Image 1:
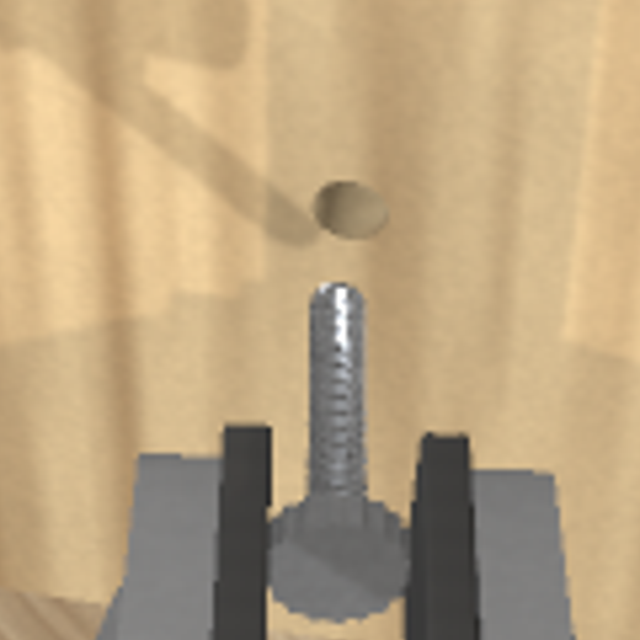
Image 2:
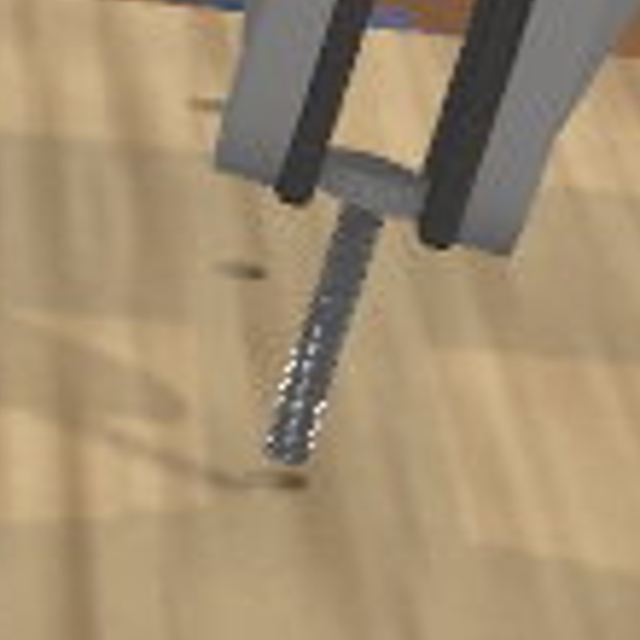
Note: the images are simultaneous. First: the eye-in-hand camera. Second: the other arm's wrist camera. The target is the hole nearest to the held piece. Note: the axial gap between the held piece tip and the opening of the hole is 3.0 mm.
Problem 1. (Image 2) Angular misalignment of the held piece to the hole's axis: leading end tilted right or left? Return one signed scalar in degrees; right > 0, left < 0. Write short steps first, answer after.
Leading end at [283, 457]
10 mm back along its center line: [330, 312]
If it were straight, that would be at [303, 309]
The difference has a component of 26.9 px right
At about 15.84 px/mm, that's 26.9 / 15.84 = 1.7 mm
Its tail end leans asin(1.7 / 10) = 10° that way, so its leading end points left
Final answer: -10
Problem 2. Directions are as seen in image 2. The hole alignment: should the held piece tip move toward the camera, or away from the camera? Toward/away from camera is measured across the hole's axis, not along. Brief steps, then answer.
Image 2: leading end at [283, 457], hole at [276, 479]
Image 1: leading end at [337, 301], hole at [350, 210]
Let g be the gap along the axis, d the offset away from image 2's camera, and s the offset to the right in image 2
s ≈ 0.3 mm
In image 2 it looks 1.5 mm out along the axis: 0.94 g + 0.34 d = 1.5
In image 1 it looks 4.9 mm out along the axis: 0.68 g - 0.73 d - 0.05 s = 4.9
Solving: g = 3.0 mm, d = -3.9 mm
Final answer: away
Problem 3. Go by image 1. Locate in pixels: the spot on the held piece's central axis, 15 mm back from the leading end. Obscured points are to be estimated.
[337, 503]
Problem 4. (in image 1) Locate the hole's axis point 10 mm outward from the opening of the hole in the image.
[316, 341]
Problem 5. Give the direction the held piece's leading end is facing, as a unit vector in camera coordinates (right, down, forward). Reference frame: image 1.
[0.08, -0.58, 0.81]
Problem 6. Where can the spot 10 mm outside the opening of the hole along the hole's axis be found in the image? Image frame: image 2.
[296, 334]
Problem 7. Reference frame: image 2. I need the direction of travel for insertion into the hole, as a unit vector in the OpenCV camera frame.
[-0.14, 0.89, 0.43]
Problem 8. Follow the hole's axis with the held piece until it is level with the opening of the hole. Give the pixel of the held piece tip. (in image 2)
[278, 501]
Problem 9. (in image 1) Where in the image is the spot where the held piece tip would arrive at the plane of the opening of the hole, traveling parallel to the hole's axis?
[347, 263]
